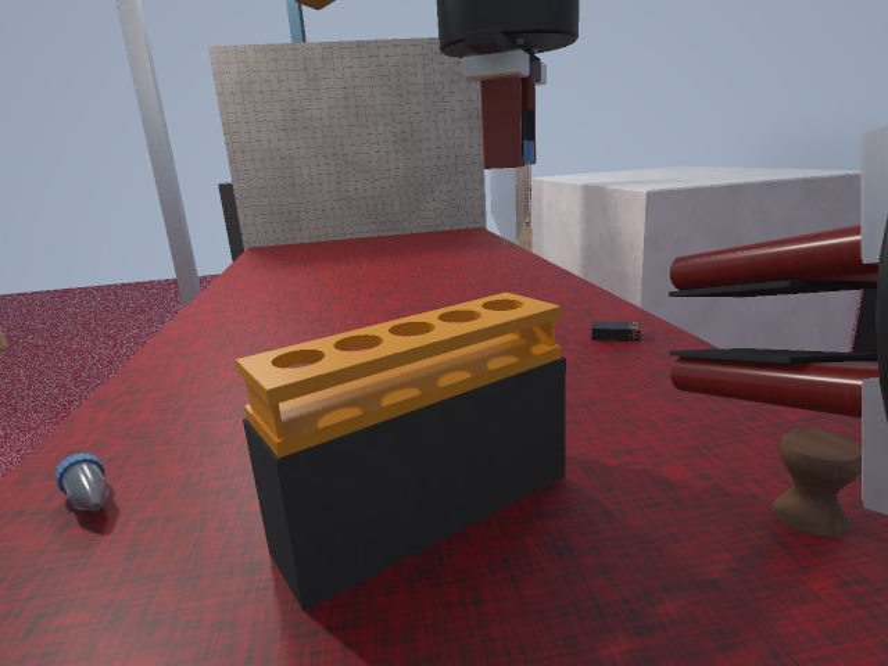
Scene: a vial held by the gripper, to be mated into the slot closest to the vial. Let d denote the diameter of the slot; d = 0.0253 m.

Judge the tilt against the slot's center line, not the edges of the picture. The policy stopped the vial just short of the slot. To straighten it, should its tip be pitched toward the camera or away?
Its tip should be pitched away from the camera.
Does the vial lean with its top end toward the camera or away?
away
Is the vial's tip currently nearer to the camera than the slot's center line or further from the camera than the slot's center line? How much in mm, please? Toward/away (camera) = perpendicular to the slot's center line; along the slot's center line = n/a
Unclear from this view: probably between 9.0 mm nearer and 4.0 mm further. A closer look or another angle would help.
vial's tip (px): [510, 246]
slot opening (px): [502, 304]
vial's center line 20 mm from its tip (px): [510, 210]
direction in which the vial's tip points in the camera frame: [0.03, 0.97, 0.23]
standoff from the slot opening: 35.2 mm
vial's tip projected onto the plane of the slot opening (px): [511, 305]
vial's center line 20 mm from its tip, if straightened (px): [509, 210]
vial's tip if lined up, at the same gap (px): [500, 246]
